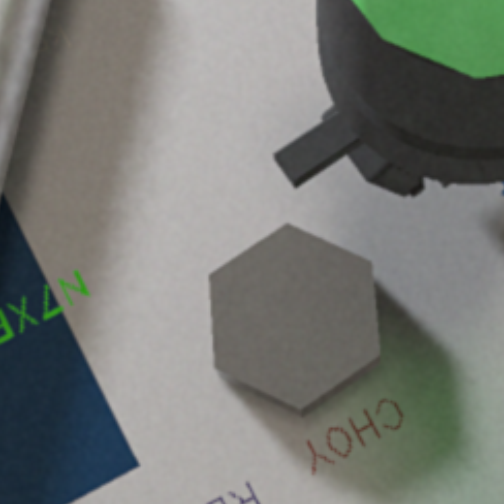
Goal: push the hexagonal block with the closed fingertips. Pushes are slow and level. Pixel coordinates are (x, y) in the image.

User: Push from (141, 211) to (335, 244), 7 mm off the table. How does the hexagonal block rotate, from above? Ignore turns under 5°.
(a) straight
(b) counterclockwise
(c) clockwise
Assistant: c
